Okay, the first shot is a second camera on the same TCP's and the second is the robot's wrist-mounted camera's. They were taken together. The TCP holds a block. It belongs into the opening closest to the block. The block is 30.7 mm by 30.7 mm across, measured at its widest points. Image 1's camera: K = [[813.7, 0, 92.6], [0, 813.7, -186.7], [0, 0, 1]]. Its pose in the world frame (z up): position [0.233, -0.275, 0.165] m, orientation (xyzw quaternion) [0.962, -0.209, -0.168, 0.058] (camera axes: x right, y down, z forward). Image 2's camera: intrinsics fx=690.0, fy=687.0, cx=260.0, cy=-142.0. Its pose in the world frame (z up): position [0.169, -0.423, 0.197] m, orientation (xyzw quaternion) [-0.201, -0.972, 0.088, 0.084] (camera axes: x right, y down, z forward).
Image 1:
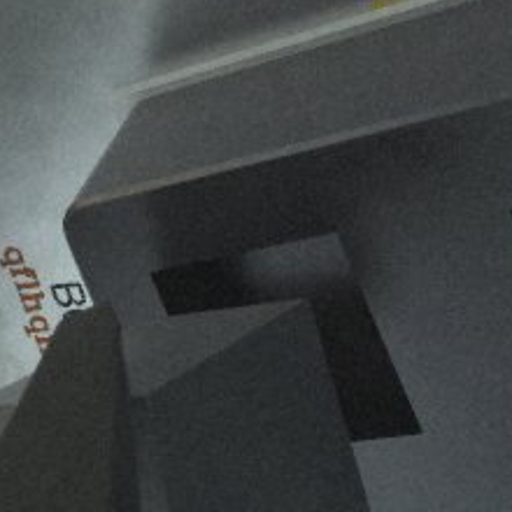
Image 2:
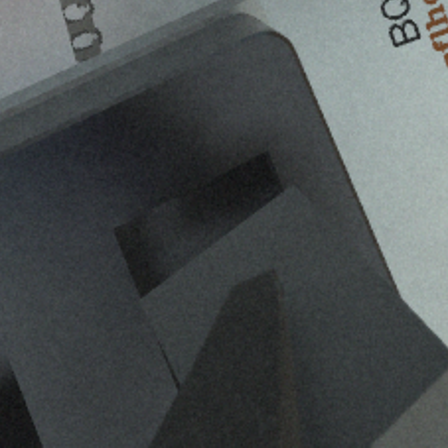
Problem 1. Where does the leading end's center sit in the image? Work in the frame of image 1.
(251, 428)

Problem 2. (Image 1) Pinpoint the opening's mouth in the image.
(279, 349)

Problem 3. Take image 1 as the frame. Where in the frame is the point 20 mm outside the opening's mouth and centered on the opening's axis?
(262, 453)

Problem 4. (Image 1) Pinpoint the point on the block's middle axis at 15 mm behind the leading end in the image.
(195, 472)

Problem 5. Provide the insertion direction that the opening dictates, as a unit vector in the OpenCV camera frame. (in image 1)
[0.33, -0.11, 0.94]

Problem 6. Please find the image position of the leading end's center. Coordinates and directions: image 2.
(247, 300)

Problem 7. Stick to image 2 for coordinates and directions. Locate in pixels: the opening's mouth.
(224, 268)

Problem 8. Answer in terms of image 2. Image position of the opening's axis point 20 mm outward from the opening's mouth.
(237, 322)

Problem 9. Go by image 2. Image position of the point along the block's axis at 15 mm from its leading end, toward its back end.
(293, 368)

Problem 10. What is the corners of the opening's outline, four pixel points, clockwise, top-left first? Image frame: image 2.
(112, 229), (267, 150), (333, 306), (179, 393)

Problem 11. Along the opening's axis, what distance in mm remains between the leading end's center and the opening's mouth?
15 mm

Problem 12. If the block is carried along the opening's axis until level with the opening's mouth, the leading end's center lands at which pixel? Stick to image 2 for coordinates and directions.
(236, 261)

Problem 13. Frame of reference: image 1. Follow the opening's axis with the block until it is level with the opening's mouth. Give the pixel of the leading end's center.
(265, 351)

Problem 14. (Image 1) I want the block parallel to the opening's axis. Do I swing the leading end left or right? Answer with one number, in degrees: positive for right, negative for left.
-23

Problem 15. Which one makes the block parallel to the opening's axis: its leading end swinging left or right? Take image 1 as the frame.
left

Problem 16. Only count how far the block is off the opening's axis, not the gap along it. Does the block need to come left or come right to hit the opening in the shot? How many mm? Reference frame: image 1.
Right, 2 mm

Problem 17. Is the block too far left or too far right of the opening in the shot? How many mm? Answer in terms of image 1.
Left, 2 mm

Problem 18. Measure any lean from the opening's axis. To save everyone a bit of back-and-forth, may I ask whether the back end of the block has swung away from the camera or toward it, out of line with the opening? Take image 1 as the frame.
Toward

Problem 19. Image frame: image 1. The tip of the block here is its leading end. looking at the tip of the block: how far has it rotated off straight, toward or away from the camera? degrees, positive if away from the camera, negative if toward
+14°

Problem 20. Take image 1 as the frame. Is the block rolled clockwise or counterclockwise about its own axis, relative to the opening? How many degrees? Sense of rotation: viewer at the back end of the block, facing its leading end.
2 deg counterclockwise

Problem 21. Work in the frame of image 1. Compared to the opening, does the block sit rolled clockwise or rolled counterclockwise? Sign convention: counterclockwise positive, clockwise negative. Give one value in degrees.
2

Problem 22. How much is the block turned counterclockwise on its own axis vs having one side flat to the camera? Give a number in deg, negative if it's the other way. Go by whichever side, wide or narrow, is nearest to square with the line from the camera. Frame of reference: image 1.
-24

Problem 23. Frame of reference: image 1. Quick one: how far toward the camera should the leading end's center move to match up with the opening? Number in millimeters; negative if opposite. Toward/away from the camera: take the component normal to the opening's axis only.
1

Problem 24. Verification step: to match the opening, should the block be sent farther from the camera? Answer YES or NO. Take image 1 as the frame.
NO

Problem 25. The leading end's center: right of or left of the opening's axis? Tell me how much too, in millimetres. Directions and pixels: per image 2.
3 mm right
